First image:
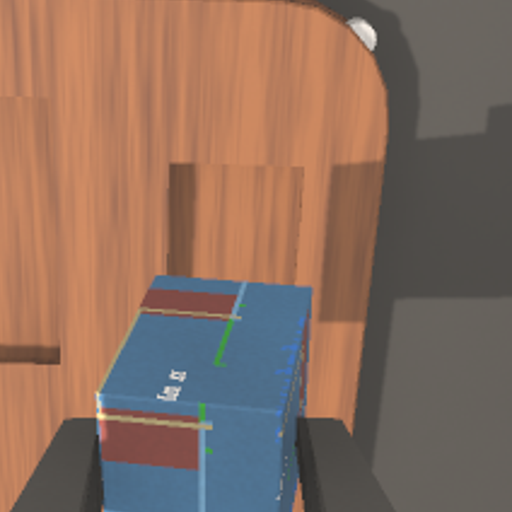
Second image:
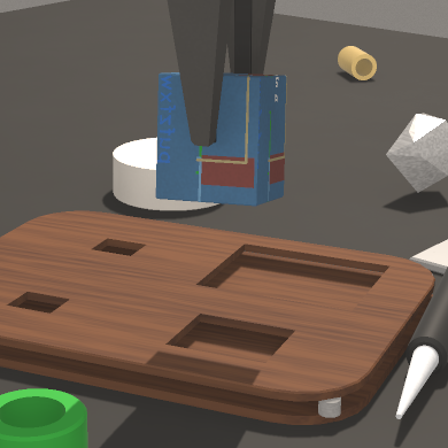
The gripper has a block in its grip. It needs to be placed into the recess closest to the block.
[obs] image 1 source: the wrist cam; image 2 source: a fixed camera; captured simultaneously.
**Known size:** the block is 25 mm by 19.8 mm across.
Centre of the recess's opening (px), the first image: (232, 245)
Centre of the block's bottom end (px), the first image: (232, 366)
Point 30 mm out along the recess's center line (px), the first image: (238, 327)
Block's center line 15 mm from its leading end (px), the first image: (212, 428)
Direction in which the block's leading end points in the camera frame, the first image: [0.18, -0.54, 0.82]
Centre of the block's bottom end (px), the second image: (220, 198)
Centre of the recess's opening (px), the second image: (231, 337)
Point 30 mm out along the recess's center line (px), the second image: (232, 220)
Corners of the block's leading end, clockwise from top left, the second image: (155, 198), (187, 190), (283, 197), (256, 206)
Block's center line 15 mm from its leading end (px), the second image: (222, 135)
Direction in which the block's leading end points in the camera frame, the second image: [-0.03, 1.00, 0.05]
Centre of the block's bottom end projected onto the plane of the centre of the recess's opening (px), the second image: (219, 333)
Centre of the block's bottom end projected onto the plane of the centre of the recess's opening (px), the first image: (227, 265)
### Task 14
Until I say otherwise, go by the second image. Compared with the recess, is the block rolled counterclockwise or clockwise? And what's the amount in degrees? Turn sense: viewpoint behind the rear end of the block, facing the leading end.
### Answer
2° counterclockwise
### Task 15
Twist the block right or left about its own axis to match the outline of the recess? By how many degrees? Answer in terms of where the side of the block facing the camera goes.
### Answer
2° left
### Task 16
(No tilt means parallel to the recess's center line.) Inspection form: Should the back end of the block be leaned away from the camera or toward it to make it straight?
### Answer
The back end should be leaned 11° toward the camera.
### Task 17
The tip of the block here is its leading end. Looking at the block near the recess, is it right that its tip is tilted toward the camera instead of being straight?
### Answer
Yes
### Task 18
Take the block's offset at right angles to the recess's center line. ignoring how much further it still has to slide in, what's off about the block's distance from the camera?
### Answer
it's too far
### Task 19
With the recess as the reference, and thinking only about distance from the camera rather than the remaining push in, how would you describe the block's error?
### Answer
Further from the camera than the target
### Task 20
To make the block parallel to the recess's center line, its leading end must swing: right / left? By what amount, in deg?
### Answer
1° right
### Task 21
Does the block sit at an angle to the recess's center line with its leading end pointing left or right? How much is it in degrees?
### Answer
1° left
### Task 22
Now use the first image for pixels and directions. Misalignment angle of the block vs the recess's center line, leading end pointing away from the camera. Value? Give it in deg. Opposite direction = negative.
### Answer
-2
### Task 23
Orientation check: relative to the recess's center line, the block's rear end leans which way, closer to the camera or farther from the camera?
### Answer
Farther
